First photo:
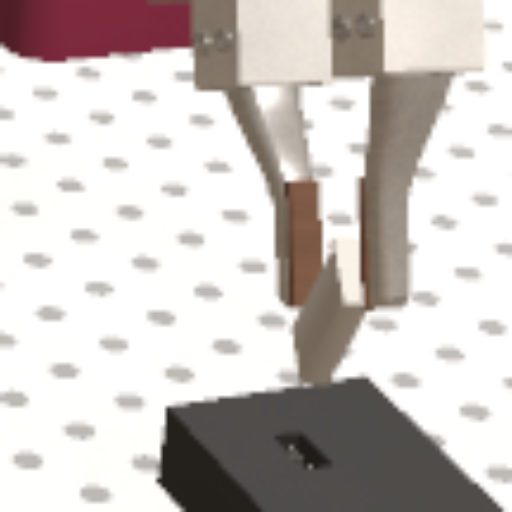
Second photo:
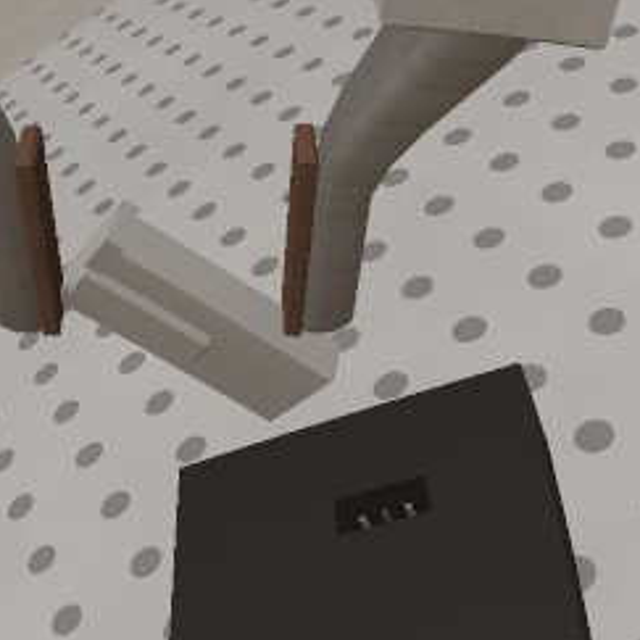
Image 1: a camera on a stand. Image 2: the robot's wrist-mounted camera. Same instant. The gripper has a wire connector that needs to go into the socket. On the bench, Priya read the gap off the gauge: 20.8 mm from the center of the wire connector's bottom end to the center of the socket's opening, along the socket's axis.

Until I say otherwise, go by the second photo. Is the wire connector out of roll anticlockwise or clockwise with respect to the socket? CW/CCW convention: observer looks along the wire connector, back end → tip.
clockwise

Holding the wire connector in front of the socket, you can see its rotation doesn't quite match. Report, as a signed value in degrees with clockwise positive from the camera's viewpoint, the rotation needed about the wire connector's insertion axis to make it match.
-15 degrees

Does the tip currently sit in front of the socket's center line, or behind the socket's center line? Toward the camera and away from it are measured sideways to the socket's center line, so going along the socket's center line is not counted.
behind

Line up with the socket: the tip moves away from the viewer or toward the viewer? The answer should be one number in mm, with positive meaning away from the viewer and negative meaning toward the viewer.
-2.6

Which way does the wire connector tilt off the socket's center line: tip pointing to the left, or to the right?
right

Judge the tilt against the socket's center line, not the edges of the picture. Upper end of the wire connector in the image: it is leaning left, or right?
left

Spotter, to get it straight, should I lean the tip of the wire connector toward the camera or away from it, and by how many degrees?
Away from the camera, 15°

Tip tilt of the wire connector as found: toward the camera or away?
As found, the tip is tilted 15° toward the camera.

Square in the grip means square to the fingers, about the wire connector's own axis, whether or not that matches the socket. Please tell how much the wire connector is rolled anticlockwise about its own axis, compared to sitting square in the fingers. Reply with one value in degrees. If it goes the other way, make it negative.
-23
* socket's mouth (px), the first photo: (302, 450)
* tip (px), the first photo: (310, 356)
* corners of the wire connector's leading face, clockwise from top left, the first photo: (290, 327), (320, 328), (329, 385), (299, 384)
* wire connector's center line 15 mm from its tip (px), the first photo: (333, 311)
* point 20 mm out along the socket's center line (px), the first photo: (317, 355)
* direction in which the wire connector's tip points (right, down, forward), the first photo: [-0.14, 0.55, 0.82]
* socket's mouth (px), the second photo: (381, 505)
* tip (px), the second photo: (305, 384)
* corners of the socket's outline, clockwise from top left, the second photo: (333, 500), (425, 474), (430, 510), (336, 536)
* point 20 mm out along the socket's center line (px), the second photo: (319, 400)
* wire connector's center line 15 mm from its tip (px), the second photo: (193, 316)
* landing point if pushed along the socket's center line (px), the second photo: (370, 493)
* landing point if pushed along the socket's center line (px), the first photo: (294, 455)
